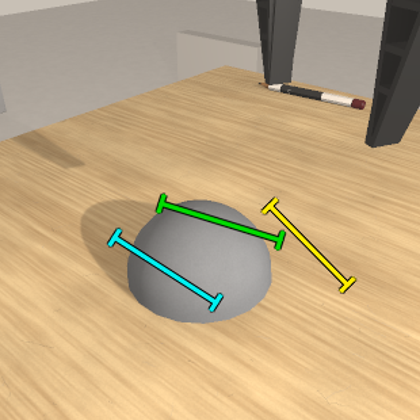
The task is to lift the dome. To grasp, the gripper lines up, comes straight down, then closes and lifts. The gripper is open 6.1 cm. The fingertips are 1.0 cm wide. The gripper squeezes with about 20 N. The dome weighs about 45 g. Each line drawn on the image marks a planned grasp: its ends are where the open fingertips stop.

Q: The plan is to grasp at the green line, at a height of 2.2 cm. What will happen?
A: It slips out of the fingers as they lift.
